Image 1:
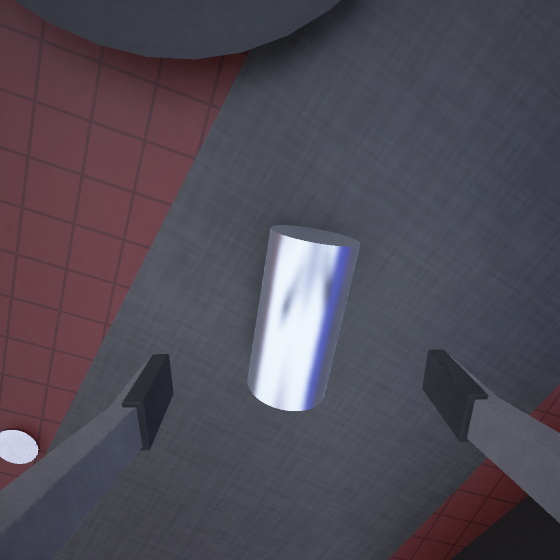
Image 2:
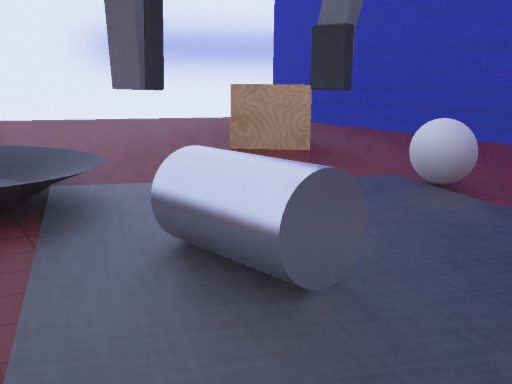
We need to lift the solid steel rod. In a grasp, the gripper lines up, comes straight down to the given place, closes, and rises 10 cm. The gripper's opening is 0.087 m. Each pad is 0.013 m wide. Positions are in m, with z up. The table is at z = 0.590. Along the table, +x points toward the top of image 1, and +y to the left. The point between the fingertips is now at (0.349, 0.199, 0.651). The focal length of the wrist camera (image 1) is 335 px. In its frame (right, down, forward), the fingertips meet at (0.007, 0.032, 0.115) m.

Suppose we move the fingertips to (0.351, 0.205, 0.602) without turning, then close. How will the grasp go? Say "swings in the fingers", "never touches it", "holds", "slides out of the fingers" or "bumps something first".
holds

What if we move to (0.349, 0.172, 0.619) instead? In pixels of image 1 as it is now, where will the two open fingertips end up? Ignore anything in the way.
(255, 330) and (452, 327)

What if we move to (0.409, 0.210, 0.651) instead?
(110, 191) and (413, 190)

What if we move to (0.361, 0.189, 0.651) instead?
(198, 343) and (457, 339)

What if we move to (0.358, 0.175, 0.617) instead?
(247, 310) and (447, 308)

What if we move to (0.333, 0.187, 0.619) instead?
(221, 364) and (414, 360)

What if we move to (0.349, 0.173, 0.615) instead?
(253, 326) and (446, 323)
